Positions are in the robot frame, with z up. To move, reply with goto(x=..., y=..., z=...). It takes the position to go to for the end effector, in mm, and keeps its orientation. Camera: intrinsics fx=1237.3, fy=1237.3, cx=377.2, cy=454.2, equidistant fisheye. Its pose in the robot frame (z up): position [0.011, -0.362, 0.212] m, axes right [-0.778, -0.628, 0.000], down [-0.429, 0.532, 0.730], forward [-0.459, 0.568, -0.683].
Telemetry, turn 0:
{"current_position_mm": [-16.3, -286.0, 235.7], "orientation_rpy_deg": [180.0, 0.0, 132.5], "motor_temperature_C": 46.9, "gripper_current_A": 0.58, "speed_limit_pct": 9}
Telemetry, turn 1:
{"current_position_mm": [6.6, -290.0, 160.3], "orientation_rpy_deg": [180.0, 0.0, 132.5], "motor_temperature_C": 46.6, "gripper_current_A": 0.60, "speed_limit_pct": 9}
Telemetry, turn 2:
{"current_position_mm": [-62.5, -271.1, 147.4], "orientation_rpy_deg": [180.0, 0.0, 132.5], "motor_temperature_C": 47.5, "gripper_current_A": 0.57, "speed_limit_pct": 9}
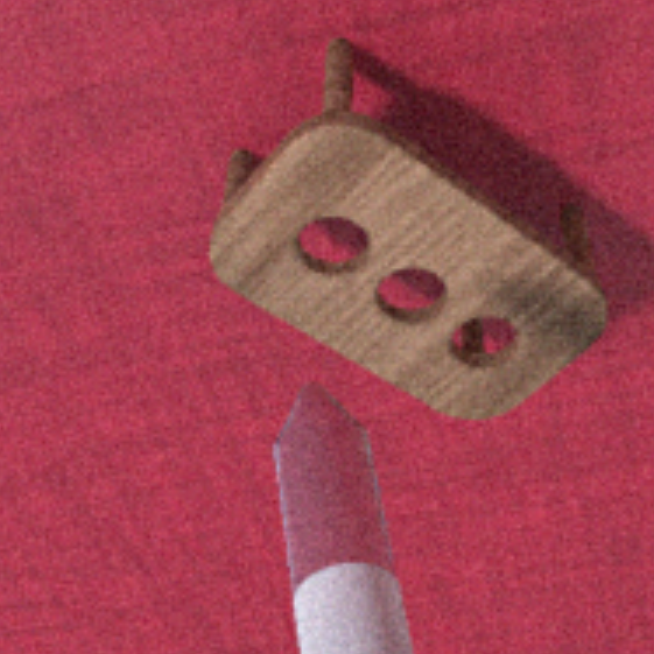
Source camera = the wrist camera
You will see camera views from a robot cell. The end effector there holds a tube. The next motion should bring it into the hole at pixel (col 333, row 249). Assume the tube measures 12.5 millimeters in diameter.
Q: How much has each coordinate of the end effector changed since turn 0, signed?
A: [-46.2, 14.9, -88.3]
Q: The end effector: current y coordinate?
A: -271.1
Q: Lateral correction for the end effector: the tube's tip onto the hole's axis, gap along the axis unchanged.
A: goto(x=-72.1, y=-261.3, z=147.4)
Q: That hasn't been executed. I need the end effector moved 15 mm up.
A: goto(x=-62.5, y=-271.1, z=162.4)
